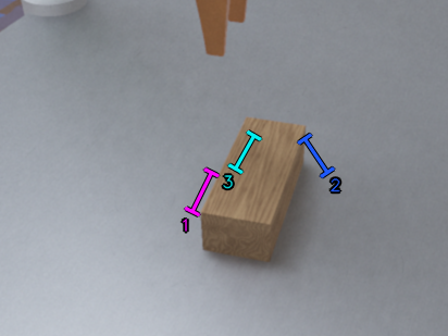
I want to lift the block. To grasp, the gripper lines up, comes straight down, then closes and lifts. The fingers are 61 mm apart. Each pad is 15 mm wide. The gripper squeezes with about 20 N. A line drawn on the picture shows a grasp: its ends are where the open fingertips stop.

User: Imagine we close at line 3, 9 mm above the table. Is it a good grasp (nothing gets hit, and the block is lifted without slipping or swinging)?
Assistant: No
